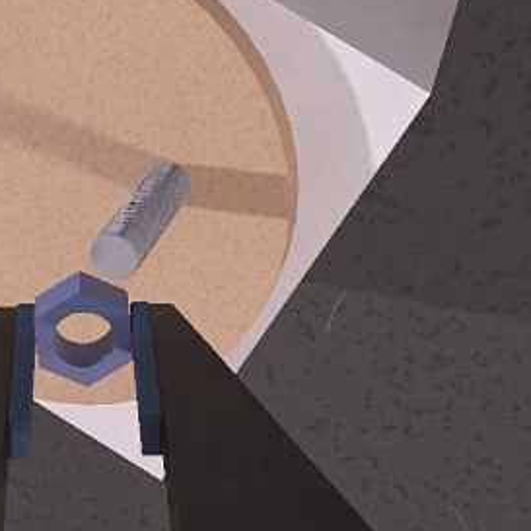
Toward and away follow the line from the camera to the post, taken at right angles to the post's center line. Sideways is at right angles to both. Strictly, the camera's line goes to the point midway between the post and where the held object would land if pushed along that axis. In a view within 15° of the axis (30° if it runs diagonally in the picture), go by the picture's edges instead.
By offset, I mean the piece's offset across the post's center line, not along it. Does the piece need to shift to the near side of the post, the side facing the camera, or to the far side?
near

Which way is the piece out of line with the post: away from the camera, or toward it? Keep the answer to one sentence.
It is out of line away from the camera.

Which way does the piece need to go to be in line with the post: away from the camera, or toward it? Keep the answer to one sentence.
It needs to go toward the camera.

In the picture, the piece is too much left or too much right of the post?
Too much right

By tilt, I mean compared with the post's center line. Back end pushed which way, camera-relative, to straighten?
Away from the camera.

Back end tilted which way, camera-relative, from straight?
Toward the camera.

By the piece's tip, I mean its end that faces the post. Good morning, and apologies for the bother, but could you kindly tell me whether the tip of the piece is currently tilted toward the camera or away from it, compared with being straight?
Away

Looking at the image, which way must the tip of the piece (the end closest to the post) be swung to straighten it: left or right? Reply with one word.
right

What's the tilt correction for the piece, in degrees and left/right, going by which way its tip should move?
17° right
